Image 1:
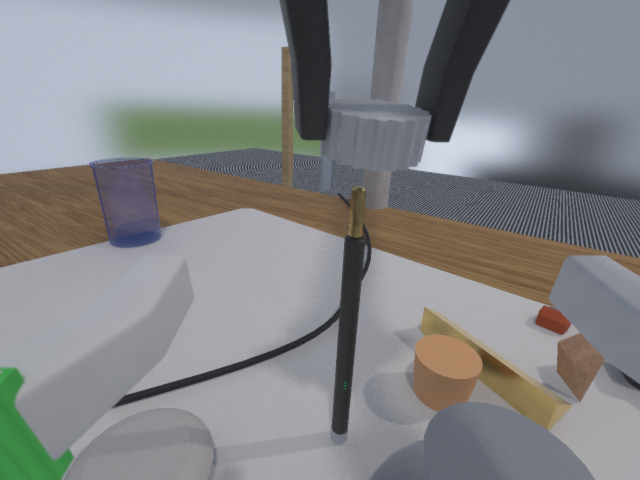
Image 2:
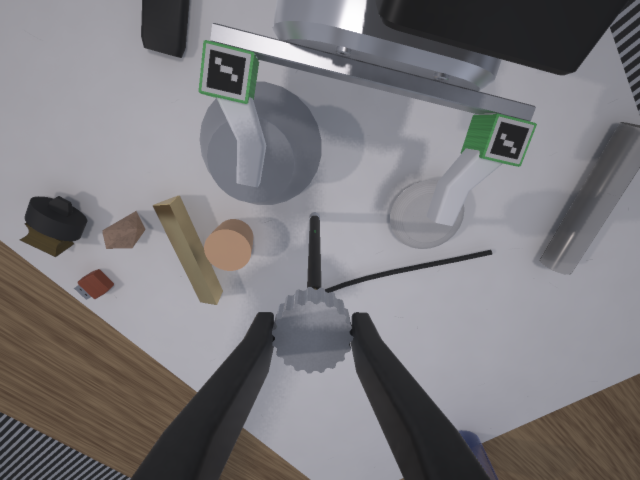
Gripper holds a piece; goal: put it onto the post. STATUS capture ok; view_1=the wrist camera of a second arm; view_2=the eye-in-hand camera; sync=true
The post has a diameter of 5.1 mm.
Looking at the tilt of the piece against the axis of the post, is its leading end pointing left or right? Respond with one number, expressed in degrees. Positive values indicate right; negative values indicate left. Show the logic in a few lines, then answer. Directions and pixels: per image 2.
Leading end at [312, 321]
10 mm back along its center line: [312, 333]
If it were straight, that would be at [312, 337]
The difference has a component of 0.0 px right
At about 2.46 px/mm, that's 0.0 / 2.46 = 0.0 mm
Its tail end leans asin(0.0 / 10) = 0° that way
Answer: 0
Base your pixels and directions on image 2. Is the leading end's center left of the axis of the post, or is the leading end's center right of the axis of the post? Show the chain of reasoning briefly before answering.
Leading end at [312, 321], post at [314, 314]
Gap along the axis ≈ 12.2 mm
Pushed straight on, it lands at [312, 304]
Its miss has a component of 1.4 px left
Scale that way ≈ 2.13 px/mm
Offset = 1.4 / 2.13 = 0.7 mm
Answer: Left
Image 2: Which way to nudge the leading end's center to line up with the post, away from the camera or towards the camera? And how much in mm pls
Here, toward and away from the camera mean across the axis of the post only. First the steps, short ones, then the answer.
Image 2: leading end at [312, 321], post at [314, 314]
Image 1: leading end at [369, 153], post at [359, 186]
Let g be the gap along the axis, d the offset away from image 2's camera, and s the offset to the right in image 2
s ≈ -0.7 mm
In image 2 it looks 3.0 mm out along the axis: 0.61 g + 0.79 d = 3.0
In image 1 it looks 10.8 mm out along the axis: 0.98 g + 0.21 d - 0.07 s = 10.8
Solving: g = 12.2 mm, d = -5.6 mm
Answer: 5.6 mm away
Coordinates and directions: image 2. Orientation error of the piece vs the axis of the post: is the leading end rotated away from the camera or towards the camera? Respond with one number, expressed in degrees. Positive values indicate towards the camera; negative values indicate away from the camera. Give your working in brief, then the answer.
If it were straight, the piece would be seen about 39° from end-on
It's seen about 28° from end-on
Its tail end leans 39 - 28 = 11° towards the camera, so its leading end points away from the camera
Answer: -11
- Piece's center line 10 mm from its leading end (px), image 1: [374, 121]
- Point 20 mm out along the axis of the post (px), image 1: [364, 126]
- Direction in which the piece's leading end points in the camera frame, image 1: [-0.07, 0.84, 0.53]
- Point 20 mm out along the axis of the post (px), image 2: [314, 343]
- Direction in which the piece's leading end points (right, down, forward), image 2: [-0.02, -0.26, 0.96]
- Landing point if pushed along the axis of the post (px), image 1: [366, 190]
